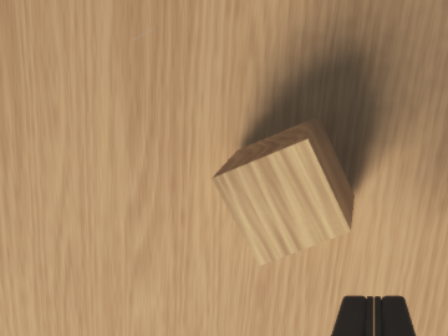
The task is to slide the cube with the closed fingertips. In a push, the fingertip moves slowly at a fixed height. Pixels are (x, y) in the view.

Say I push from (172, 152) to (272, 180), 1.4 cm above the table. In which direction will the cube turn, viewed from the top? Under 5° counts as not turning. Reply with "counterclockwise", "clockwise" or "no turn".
clockwise
